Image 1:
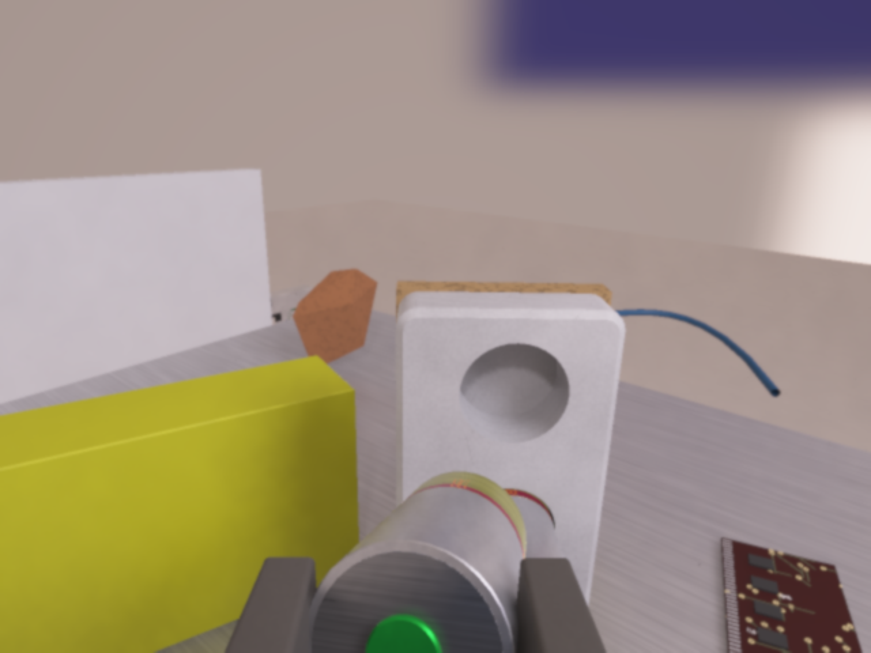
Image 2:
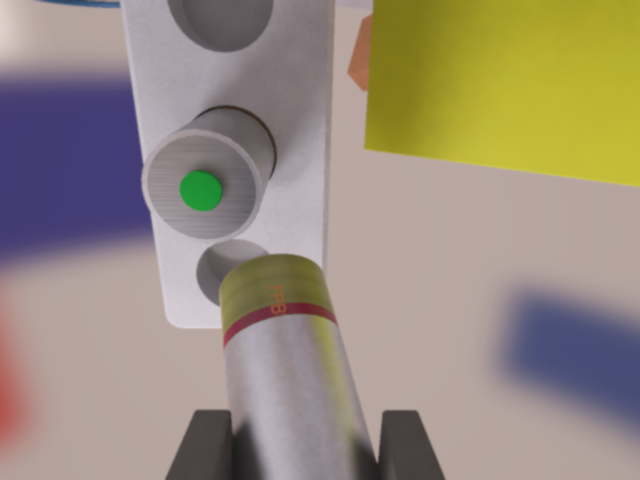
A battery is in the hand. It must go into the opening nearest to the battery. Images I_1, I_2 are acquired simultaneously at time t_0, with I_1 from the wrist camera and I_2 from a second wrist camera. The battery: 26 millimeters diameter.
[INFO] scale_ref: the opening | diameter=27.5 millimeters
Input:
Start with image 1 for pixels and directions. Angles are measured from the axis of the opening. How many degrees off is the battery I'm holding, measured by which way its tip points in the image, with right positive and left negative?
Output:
6°
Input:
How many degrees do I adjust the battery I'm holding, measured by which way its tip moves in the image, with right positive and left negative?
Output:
-6°
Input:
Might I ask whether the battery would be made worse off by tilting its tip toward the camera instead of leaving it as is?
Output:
No
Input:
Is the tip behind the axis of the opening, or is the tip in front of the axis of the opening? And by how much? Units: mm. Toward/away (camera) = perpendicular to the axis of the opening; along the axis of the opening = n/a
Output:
11.9 mm behind
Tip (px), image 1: [461, 536]
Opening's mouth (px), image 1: [514, 394]
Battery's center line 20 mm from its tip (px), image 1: [445, 568]
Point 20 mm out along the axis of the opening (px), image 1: [528, 435]
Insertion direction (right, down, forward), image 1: [-0.02, -0.33, 0.94]
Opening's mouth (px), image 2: [237, 276]
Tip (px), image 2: [273, 287]
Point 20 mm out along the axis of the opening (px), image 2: [227, 310]
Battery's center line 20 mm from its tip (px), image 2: [286, 361]
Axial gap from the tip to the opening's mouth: 33.4 mm
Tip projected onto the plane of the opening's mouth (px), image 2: [281, 234]
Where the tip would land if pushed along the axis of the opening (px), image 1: [453, 449]
